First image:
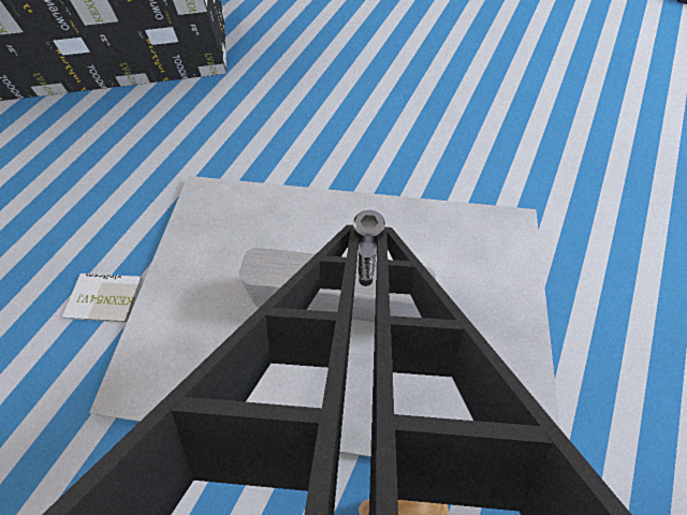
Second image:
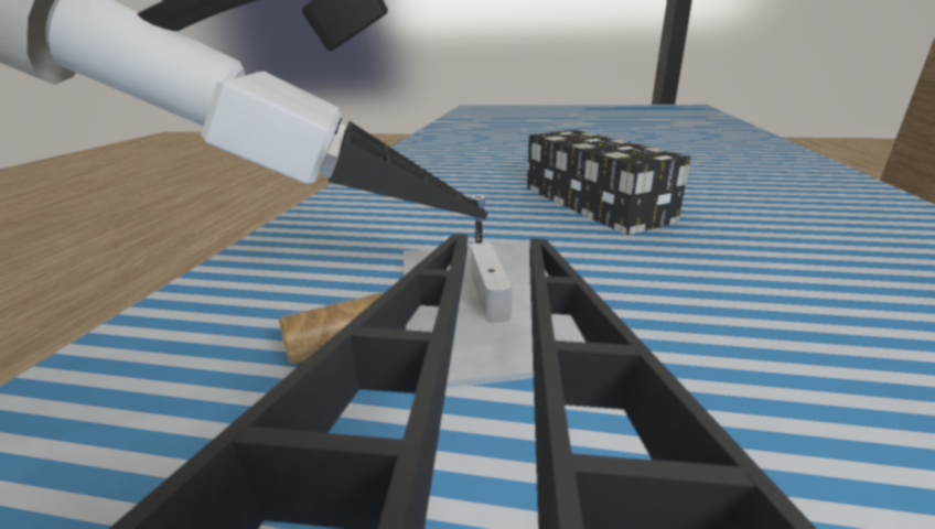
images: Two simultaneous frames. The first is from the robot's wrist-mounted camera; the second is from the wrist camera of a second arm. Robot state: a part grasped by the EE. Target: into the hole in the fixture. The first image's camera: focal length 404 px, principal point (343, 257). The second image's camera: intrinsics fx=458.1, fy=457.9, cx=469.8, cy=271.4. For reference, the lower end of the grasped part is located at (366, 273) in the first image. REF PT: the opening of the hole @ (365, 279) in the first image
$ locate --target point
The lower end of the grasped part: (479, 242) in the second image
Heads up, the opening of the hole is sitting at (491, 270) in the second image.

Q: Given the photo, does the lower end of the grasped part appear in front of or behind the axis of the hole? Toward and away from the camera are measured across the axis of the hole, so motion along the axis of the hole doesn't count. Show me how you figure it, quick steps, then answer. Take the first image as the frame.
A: The first image: tip at (366, 273), hole at (365, 279)
The second image: tip at (479, 242), hole at (491, 270)
Let g be the gap along the axis, d the offset away from the first image's camera, and s the offset to the right in the first image
s ≈ 0.0 mm
In the first image it looks 2.3 mm out along the axis: 0.44 g + 0.9 d = 2.3
In the second image it looks 20.2 mm out along the axis: 0.9 g + 0.11 d - 0.43 s = 20.2
Solving: g = 23.5 mm, d = -9.0 mm
Answer: In front
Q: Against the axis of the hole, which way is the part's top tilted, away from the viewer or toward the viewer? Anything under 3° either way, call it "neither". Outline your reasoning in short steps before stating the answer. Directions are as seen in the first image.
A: If it were straight, the part would be seen about 27° from end-on
It's seen about 27° from end-on
Its top leans 27 - 27 = 0°
Answer: neither
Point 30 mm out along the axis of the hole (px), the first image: (367, 243)
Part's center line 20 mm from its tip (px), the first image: (367, 245)
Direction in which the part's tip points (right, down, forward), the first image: [0.02, 0.48, 0.88]
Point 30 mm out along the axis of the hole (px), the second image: (491, 232)
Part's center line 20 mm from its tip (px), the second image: (478, 215)
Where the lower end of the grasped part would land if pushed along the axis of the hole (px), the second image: (479, 272)
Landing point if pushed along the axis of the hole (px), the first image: (364, 298)
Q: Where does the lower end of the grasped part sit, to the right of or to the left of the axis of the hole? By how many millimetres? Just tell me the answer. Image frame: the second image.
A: 8.7 mm left
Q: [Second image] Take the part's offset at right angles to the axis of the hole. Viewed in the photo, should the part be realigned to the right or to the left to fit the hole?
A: Right
